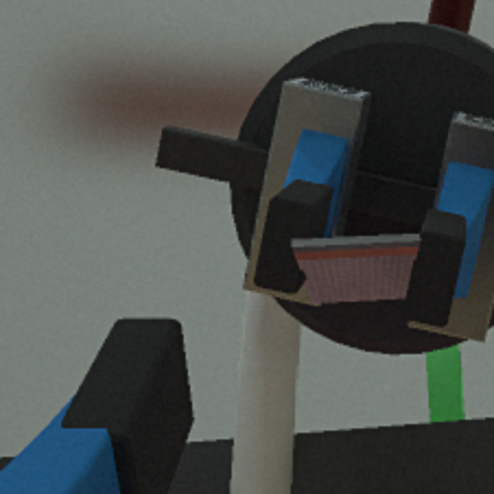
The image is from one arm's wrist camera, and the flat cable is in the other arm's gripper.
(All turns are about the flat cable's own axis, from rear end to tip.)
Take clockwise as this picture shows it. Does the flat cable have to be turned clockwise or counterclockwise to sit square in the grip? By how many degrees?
clockwise, 16°
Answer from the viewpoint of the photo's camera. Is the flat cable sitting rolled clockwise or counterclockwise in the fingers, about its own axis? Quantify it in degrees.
counterclockwise, 16°
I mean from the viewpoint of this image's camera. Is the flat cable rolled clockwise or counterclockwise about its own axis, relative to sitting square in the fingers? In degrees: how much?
counterclockwise, 16°
